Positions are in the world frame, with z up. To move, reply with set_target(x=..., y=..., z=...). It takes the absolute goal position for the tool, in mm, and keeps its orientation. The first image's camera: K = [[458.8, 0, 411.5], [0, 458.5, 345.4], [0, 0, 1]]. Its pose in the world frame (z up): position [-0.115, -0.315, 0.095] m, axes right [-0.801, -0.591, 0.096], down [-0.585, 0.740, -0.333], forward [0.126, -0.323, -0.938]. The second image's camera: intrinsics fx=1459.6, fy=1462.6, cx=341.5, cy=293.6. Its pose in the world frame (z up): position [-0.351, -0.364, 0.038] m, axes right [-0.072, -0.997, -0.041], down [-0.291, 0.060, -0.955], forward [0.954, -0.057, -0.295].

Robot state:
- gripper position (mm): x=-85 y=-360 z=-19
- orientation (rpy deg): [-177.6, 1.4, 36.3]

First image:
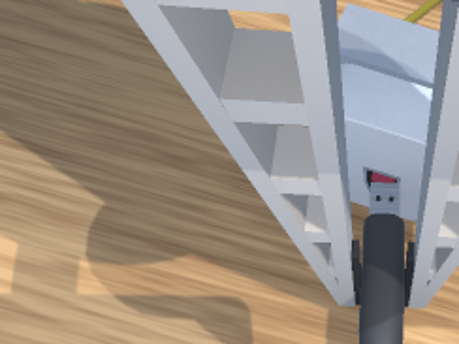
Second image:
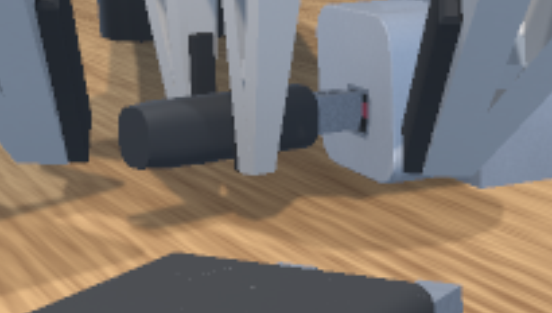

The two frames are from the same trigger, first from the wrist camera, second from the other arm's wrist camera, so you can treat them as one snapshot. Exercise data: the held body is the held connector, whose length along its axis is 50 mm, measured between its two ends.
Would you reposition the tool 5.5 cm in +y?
set_target(x=-85, y=-305, z=-19)
